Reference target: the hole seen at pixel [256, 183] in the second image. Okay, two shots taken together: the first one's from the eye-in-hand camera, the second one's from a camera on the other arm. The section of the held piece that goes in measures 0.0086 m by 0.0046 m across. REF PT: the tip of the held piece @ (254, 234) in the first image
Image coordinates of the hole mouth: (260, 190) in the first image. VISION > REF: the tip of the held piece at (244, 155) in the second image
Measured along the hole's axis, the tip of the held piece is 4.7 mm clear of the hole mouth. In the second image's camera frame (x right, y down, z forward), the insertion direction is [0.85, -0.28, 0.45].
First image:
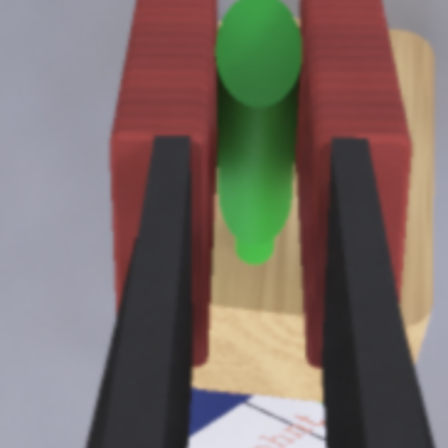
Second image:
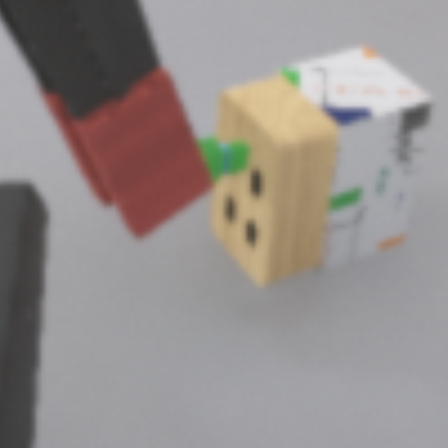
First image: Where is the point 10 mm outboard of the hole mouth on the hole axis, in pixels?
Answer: (267, 138)
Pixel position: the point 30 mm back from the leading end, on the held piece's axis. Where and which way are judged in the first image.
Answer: (258, 87)
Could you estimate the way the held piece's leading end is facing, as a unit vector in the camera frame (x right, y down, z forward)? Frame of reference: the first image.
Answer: [-0.02, 0.56, 0.83]
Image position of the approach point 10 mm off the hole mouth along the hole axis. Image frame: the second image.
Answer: (223, 193)
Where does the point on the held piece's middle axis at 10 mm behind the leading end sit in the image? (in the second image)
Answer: (211, 162)
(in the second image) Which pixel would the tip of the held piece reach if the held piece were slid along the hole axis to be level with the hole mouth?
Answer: (259, 151)
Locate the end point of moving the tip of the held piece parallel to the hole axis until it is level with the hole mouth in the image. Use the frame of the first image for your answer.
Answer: (251, 258)
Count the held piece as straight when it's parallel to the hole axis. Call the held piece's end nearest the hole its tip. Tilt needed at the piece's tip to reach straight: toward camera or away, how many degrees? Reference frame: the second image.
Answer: Toward, 8°
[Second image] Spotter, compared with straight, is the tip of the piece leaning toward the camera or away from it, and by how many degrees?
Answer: Away from the camera, 8°
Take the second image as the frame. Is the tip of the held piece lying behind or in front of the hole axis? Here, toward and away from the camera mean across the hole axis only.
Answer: In front
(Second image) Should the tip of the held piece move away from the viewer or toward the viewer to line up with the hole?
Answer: Away
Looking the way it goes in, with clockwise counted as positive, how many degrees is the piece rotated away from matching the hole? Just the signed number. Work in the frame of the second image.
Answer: -5
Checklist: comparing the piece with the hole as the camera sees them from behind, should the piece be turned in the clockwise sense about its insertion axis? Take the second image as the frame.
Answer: Yes
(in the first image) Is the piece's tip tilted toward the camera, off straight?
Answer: No.
